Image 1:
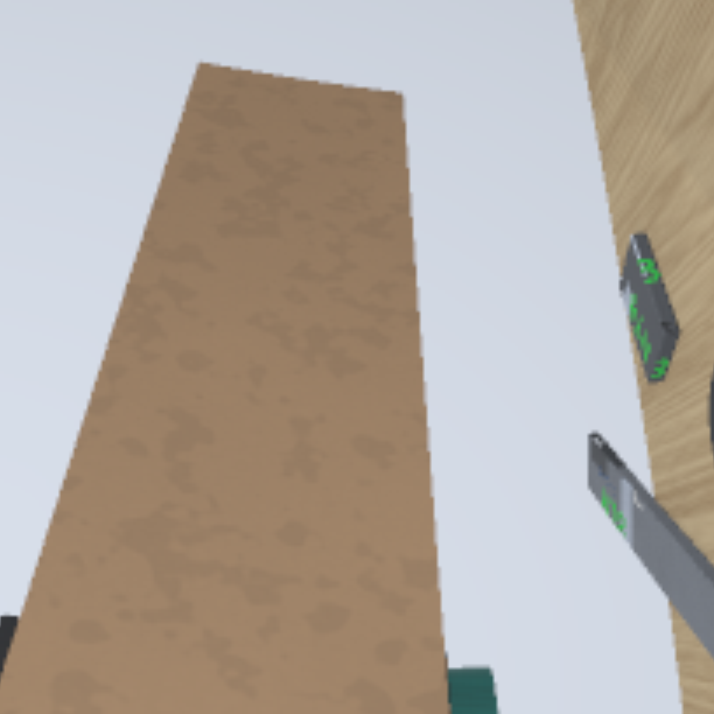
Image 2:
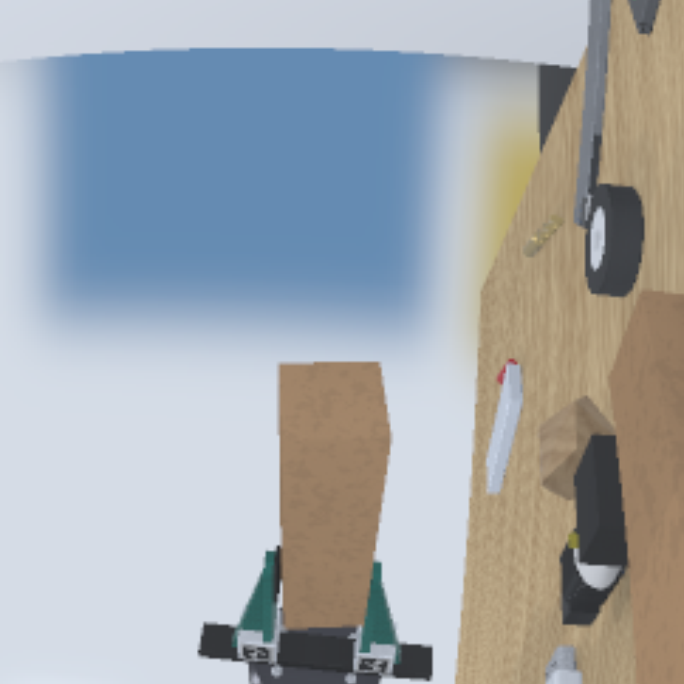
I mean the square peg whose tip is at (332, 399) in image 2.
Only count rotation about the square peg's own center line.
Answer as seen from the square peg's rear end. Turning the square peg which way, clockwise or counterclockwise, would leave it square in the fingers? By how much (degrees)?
Counterclockwise, 9°
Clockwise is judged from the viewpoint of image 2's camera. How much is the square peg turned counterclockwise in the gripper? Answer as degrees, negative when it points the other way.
9
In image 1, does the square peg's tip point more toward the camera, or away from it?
Away
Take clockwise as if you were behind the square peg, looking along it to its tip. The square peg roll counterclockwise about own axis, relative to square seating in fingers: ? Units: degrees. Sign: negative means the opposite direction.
-9
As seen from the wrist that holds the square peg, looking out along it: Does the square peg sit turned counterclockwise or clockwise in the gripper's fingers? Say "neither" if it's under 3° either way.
Clockwise
